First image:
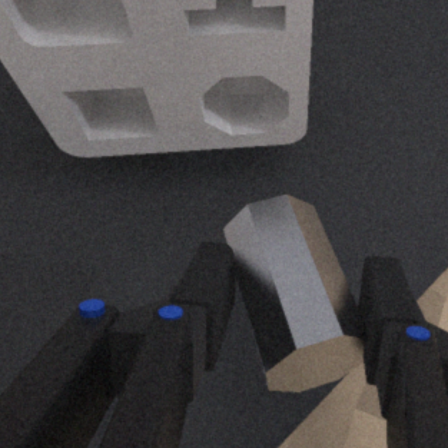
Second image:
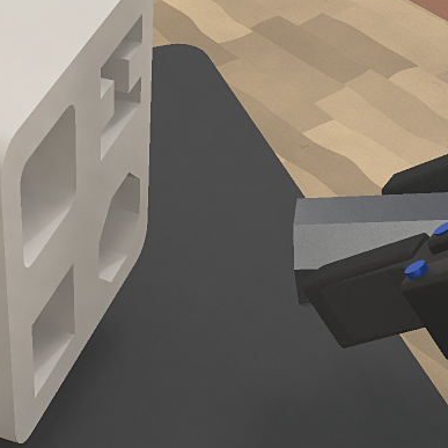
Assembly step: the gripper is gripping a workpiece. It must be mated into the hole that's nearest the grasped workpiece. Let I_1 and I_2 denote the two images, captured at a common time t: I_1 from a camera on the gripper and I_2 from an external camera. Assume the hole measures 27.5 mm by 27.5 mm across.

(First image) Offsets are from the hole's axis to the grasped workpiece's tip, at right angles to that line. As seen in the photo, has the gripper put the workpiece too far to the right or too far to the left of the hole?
It has put it too far to the right.

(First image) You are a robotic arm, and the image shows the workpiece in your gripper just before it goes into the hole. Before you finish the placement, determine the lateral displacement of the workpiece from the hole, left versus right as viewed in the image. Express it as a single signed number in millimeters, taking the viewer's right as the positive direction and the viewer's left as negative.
+4.6 mm

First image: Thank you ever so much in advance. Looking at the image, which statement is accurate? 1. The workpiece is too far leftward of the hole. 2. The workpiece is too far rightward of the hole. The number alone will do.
2

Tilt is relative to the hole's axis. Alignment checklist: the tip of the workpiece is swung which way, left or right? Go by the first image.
left

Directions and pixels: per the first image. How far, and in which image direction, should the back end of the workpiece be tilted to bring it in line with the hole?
12° to the left

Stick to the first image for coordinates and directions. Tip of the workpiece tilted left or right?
Left

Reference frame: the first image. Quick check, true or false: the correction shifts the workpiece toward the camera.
False

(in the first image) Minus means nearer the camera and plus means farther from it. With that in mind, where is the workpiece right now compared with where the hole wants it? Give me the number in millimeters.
-2.8 mm

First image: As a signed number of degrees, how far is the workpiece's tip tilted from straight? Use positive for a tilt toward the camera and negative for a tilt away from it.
-11°
